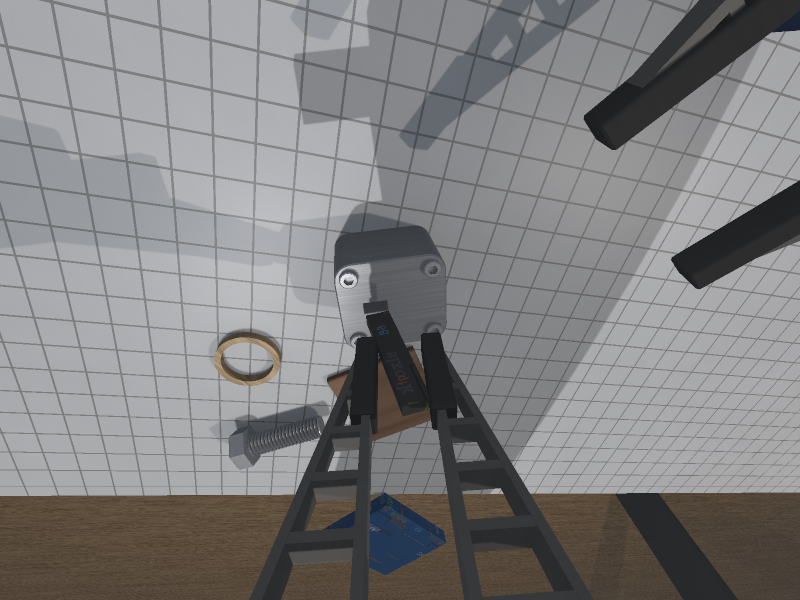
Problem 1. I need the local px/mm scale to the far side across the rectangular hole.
2.2
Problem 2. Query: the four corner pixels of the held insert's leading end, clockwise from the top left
(365, 315), (388, 310), (389, 319), (366, 324)
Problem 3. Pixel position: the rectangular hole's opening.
(375, 307)
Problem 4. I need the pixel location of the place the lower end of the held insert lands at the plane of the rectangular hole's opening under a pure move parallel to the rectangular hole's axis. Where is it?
(376, 308)
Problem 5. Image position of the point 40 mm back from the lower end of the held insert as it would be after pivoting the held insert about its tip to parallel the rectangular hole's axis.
(390, 394)
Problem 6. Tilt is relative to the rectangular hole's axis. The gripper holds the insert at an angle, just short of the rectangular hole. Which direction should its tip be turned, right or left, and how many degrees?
Right, 9 degrees
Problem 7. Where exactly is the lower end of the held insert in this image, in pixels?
(377, 317)
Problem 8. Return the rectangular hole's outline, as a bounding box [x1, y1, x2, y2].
[363, 300, 388, 313]
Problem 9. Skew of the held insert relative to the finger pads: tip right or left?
Left
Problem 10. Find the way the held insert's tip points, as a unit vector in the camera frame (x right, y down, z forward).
[-0.29, -0.53, 0.80]
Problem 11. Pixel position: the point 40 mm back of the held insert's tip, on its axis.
(411, 394)
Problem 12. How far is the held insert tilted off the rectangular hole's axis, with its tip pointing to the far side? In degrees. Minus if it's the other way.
-3
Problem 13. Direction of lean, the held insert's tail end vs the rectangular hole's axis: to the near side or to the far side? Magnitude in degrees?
Far side, 3°
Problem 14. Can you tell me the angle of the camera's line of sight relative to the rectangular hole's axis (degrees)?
33°
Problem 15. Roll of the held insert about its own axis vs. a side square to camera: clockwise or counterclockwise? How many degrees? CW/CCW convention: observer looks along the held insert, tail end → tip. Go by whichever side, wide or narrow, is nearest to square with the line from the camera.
Clockwise, 15°
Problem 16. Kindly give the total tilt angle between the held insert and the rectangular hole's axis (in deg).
9°
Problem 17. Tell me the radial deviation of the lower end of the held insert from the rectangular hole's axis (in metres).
0.0008 m
